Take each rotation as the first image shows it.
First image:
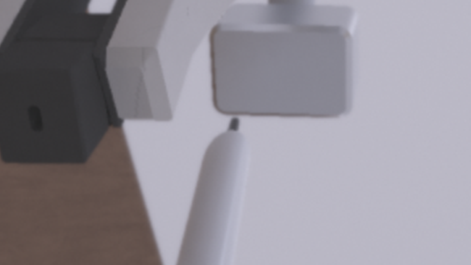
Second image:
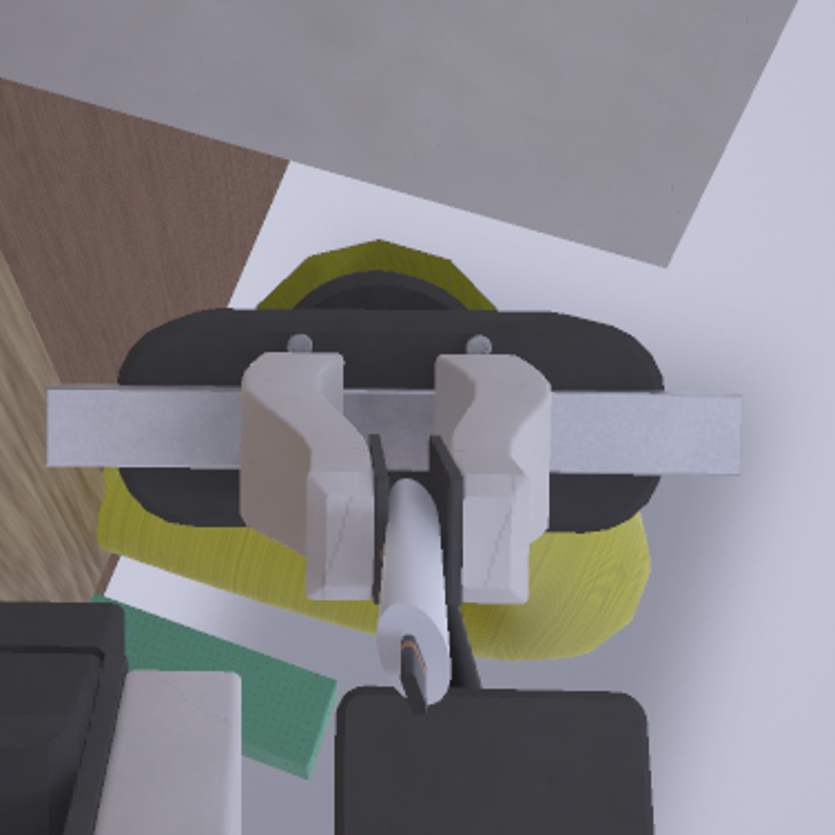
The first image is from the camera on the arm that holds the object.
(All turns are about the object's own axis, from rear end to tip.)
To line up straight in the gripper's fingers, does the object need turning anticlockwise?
yes
